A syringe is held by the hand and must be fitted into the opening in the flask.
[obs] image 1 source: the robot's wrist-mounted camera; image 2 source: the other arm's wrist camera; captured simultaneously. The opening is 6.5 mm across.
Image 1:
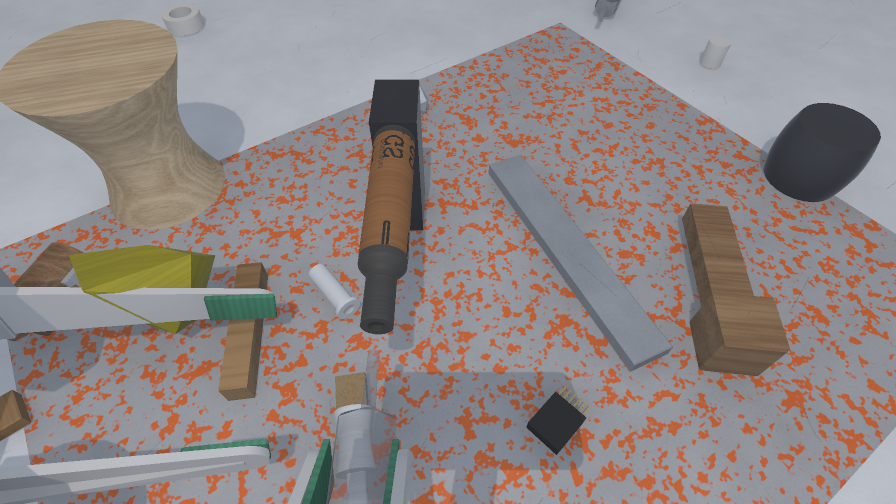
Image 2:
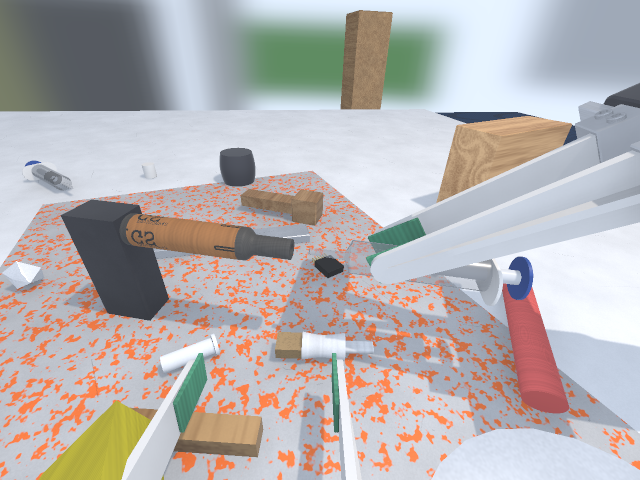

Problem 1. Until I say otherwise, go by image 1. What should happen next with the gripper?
It's lined up and straight, so slide it straight in.
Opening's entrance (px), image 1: x=376, y=326
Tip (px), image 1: x=373, y=352
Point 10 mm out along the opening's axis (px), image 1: x=374, y=353
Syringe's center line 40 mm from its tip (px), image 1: x=360, y=484
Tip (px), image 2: x=309, y=251
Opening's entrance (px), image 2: x=291, y=249
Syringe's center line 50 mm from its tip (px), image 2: x=405, y=263
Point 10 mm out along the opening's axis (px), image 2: x=310, y=251
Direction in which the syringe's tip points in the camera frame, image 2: [-0.98, -0.12, 0.13]
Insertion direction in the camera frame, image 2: [-0.98, -0.12, 0.13]
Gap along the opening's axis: 10 mm
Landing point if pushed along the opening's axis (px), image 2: x=291, y=249
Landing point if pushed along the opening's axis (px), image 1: x=376, y=326
